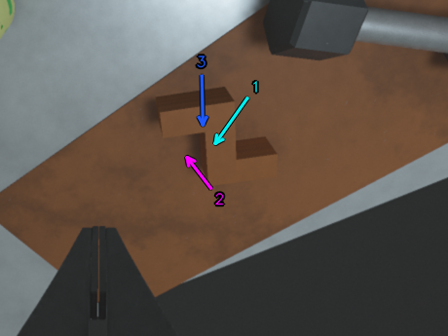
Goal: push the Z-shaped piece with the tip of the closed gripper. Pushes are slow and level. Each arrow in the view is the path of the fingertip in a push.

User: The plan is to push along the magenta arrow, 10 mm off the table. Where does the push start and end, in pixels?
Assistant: From [210, 188] to [186, 157]

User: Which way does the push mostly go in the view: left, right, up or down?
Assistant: up

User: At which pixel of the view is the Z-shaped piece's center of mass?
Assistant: [216, 137]

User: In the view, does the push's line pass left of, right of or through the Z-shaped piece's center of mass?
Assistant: Left of it

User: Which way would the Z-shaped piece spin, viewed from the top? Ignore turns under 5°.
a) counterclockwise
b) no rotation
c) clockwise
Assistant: c
